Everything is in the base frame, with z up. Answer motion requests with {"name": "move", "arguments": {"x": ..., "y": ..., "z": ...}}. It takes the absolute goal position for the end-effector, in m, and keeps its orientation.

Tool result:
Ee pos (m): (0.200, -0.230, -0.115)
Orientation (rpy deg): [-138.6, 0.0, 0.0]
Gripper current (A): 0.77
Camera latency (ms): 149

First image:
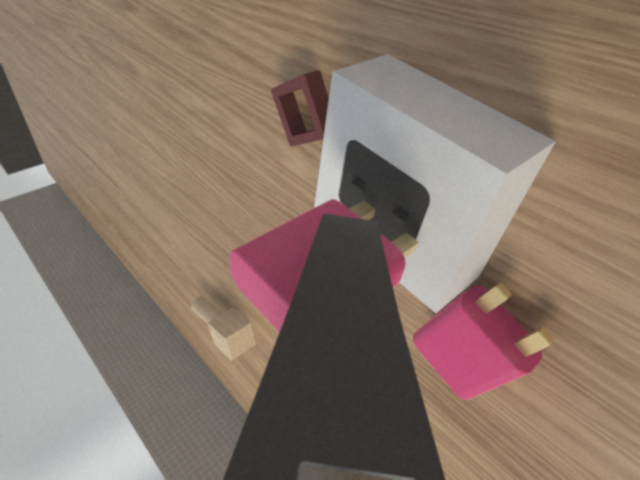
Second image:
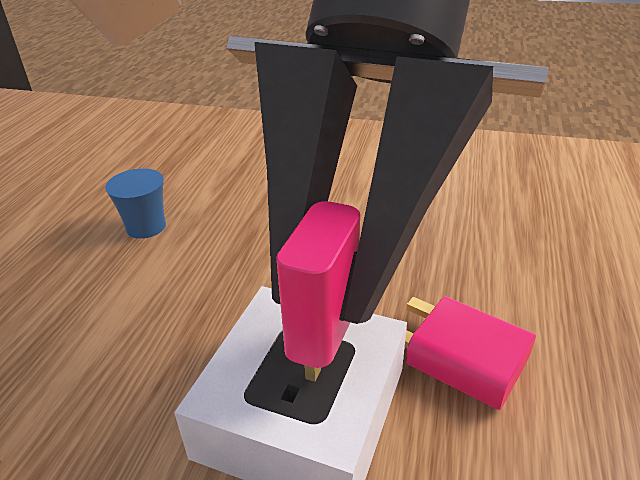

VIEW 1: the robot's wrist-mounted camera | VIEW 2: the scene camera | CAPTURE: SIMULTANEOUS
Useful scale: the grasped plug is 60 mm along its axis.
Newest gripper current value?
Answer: 0.77 A

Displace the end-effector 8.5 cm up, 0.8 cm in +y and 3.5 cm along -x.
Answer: {"name": "move", "arguments": {"x": 0.165, "y": -0.222, "z": -0.030}}
